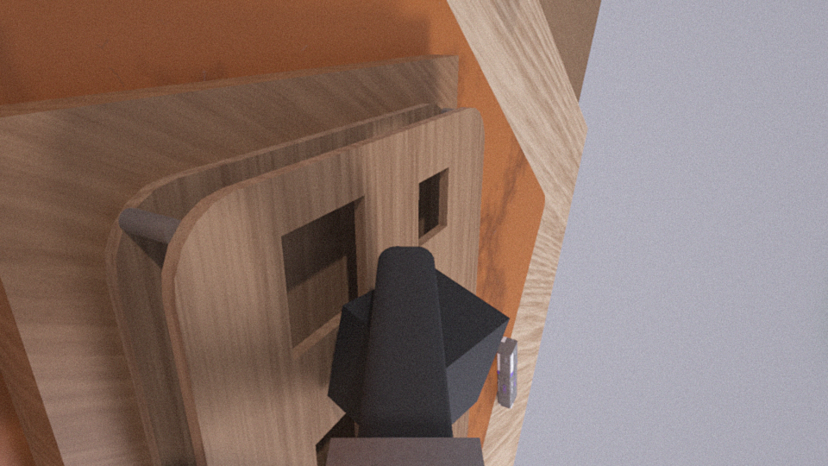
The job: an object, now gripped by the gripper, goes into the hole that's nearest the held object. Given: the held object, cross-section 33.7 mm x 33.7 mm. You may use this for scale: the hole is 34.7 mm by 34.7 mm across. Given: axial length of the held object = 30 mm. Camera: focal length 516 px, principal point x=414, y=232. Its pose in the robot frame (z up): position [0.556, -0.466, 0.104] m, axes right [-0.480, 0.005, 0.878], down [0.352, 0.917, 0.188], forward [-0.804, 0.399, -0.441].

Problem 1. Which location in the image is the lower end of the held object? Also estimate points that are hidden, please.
x=377, y=327

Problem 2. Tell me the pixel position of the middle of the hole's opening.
x=331, y=273

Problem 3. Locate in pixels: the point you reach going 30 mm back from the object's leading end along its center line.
x=458, y=391

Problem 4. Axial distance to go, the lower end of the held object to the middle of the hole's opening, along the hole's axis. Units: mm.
9.0 mm

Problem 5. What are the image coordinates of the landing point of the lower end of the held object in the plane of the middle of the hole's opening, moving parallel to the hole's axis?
x=352, y=319

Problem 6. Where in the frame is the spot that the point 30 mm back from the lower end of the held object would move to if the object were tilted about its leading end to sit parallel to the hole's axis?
x=473, y=357

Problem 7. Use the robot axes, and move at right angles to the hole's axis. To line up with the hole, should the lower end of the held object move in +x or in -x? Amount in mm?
+x, 8.3 mm

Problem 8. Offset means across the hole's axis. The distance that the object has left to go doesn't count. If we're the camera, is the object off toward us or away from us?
away from us

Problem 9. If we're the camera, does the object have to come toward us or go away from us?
toward us

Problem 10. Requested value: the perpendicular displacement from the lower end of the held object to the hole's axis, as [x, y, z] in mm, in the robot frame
[8.3, -19.3, 0.0]

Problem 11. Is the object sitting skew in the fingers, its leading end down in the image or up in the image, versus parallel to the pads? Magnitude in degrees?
Up, 13.4 degrees

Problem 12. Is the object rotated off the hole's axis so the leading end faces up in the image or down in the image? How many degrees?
Up, 18.4 degrees

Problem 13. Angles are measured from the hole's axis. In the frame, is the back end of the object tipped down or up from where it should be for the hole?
down

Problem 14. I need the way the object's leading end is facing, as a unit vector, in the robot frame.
[-0.20, -0.25, -0.95]

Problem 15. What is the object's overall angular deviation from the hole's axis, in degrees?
18.4 degrees
